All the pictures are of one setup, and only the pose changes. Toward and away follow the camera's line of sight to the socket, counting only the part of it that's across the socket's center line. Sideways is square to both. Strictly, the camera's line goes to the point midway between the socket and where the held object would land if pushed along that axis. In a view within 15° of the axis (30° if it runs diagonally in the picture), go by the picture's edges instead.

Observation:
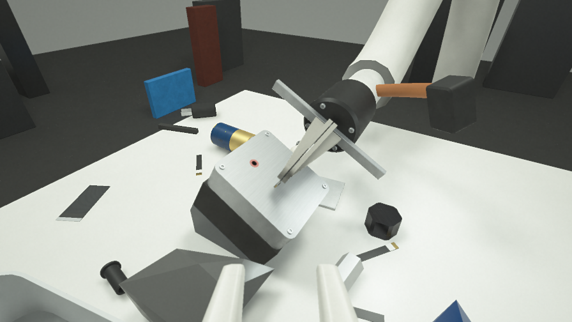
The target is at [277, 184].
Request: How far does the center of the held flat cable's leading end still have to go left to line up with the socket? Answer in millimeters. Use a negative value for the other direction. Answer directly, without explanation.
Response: -0.1

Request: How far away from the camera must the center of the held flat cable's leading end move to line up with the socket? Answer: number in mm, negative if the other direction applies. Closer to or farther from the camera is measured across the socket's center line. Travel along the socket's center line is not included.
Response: 3.0
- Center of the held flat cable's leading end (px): [277, 184]
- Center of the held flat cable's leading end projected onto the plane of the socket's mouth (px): [275, 187]
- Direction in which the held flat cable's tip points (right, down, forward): [-0.42, 0.54, 0.73]

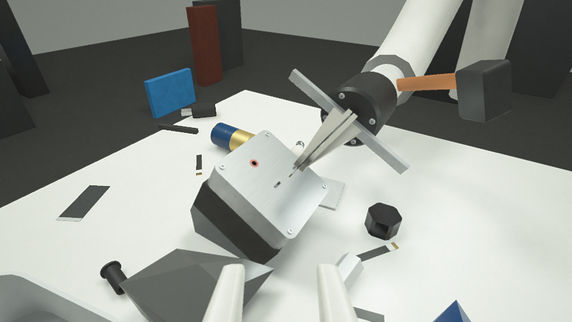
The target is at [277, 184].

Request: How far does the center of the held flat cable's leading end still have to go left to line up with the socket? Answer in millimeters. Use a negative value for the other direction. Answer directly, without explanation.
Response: 3.2

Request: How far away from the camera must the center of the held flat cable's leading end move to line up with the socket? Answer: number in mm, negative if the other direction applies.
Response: 3.9
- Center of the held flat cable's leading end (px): [291, 174]
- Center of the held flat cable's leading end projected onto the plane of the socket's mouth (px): [278, 190]
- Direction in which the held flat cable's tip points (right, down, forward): [-0.48, 0.56, 0.67]

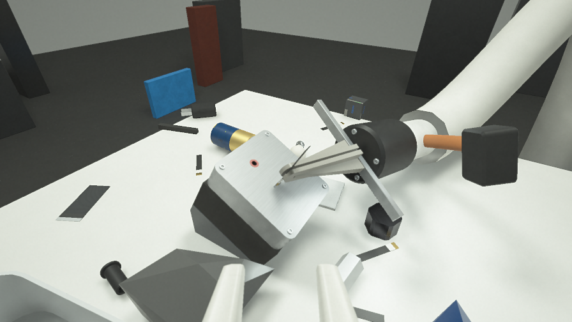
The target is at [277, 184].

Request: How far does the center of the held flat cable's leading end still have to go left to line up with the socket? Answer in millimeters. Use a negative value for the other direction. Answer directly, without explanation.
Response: 0.0

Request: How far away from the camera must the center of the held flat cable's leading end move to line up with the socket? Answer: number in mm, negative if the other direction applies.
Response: -0.4
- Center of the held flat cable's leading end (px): [278, 183]
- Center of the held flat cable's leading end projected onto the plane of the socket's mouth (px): [277, 184]
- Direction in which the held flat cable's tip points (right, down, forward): [-0.43, 0.57, 0.70]

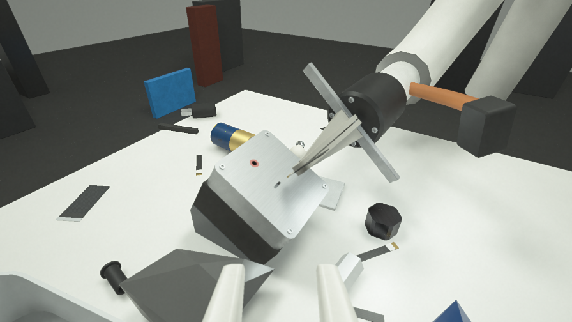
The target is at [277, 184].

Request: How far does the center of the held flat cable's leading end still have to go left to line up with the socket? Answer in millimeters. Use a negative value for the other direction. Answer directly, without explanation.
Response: 2.4

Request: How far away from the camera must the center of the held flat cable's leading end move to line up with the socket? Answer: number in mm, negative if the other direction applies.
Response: -7.3
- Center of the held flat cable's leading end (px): [289, 174]
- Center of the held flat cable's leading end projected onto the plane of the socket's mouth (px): [284, 181]
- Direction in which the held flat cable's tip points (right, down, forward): [-0.49, 0.38, 0.79]

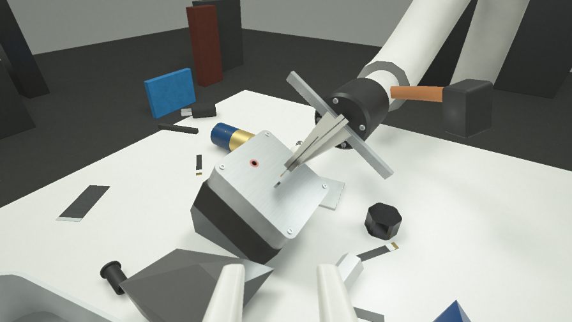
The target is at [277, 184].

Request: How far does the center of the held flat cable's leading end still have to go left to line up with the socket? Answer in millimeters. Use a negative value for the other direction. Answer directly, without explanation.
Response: -2.1

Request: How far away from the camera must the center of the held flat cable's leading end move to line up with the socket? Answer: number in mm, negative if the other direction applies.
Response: -2.3
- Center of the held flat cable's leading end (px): [282, 174]
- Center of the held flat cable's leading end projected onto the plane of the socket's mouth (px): [276, 181]
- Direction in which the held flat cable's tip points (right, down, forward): [-0.47, 0.53, 0.71]

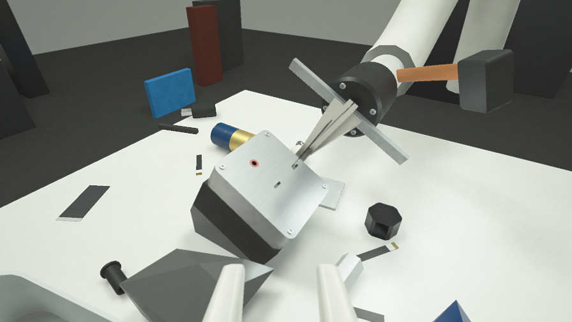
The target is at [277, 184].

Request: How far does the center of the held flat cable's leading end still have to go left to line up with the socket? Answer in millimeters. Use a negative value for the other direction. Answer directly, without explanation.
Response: 0.0

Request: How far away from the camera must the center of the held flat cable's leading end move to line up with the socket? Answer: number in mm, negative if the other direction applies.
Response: 0.0
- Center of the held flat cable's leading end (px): [294, 164]
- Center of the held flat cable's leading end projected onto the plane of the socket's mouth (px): [277, 184]
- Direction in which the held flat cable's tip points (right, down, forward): [-0.43, 0.57, 0.70]

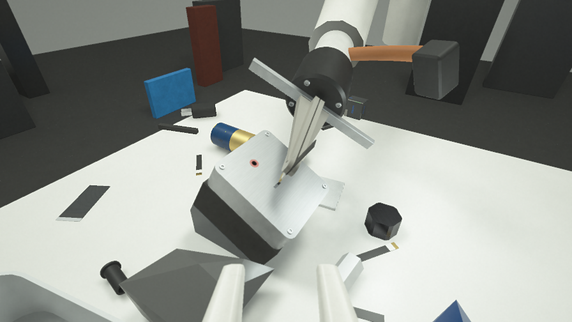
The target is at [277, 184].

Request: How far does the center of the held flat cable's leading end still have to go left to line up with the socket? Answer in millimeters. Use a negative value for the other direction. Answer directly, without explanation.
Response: -1.3

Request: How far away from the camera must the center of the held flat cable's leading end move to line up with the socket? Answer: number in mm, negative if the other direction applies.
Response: 4.8
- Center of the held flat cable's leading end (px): [280, 178]
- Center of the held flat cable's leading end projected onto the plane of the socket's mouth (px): [273, 187]
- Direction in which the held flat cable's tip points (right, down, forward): [-0.47, 0.53, 0.71]

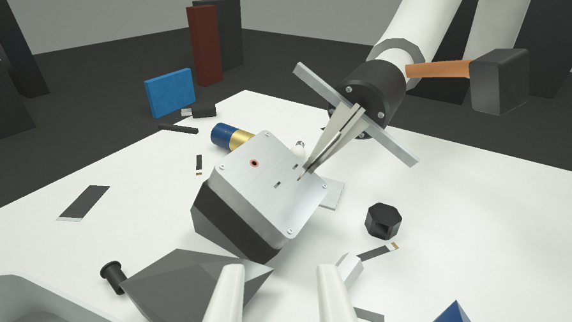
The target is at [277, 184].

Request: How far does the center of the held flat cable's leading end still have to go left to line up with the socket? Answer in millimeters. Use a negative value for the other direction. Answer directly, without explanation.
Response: 8.7

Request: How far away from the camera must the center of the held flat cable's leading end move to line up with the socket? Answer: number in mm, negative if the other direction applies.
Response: 4.0
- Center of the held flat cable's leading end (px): [299, 177]
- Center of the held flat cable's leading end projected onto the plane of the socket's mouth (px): [283, 195]
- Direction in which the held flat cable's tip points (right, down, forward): [-0.50, 0.59, 0.64]
